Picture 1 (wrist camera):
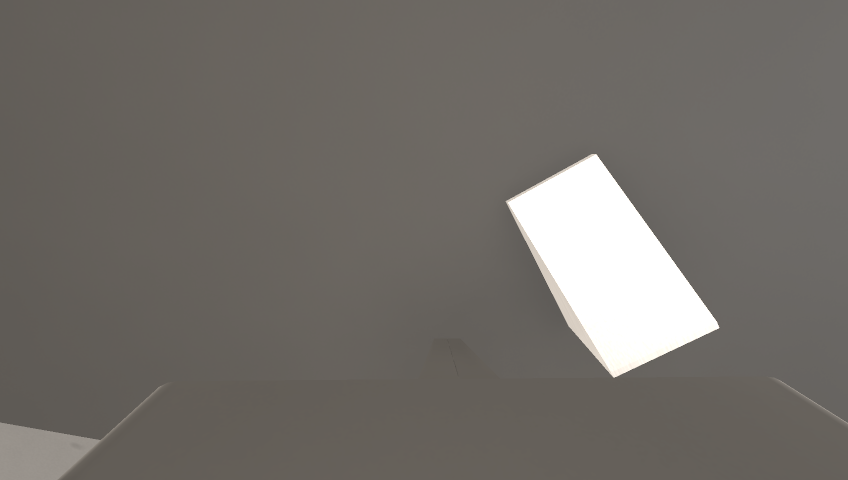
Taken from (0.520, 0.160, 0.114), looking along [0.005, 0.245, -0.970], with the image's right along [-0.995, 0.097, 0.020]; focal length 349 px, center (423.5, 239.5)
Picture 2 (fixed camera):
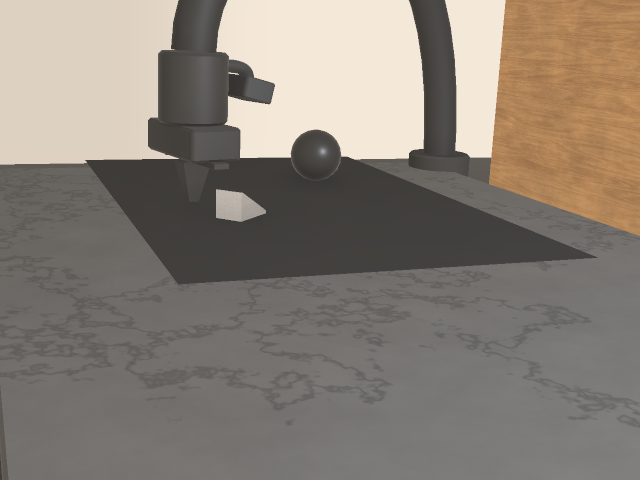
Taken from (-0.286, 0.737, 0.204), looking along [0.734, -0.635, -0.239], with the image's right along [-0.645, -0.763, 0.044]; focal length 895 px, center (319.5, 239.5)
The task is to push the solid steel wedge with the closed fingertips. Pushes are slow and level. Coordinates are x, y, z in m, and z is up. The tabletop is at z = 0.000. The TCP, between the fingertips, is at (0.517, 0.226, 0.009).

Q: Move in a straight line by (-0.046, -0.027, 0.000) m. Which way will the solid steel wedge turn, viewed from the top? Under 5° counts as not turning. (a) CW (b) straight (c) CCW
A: a

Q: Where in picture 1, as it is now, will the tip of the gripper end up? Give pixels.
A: (584, 261)

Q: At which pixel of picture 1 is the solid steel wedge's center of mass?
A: (602, 272)
